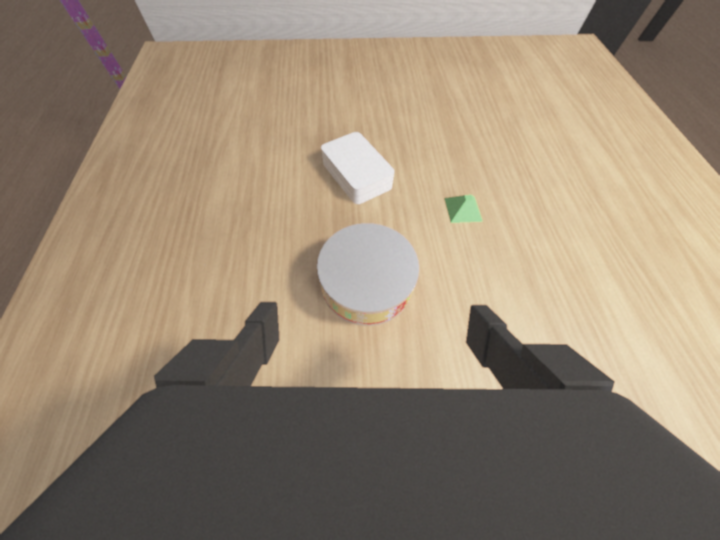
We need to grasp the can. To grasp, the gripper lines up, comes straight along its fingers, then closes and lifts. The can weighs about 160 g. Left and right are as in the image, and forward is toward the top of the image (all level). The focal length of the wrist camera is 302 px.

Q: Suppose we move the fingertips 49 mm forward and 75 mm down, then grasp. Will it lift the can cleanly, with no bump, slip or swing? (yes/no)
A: yes

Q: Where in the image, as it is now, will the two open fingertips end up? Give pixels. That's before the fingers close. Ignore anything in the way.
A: (305, 295) and (428, 297)

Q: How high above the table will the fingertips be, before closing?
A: 18 mm

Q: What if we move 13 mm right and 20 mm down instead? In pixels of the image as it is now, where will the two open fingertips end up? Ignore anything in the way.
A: (307, 332) and (478, 335)

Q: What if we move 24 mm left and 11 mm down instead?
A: (241, 327) and (420, 330)

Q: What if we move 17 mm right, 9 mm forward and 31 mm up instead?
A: (303, 282) and (520, 285)

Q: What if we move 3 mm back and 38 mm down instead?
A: (290, 344) and (449, 346)
